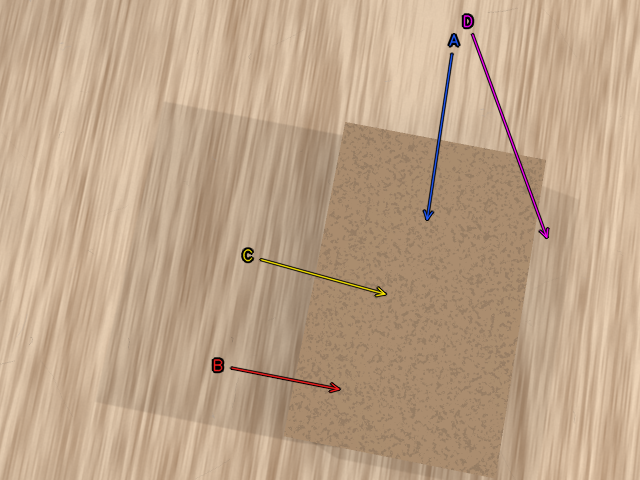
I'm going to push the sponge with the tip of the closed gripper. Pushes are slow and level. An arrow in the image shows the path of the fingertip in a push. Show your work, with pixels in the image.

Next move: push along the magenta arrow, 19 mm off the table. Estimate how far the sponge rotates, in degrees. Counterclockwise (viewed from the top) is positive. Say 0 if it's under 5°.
Center of mass: (412, 297)
Path: (472, 34) to (546, 237)
Looking along the push, its line passes 51 mm left of the center of mass.
Pushing on the left turns it clockwise.
Answer: -29
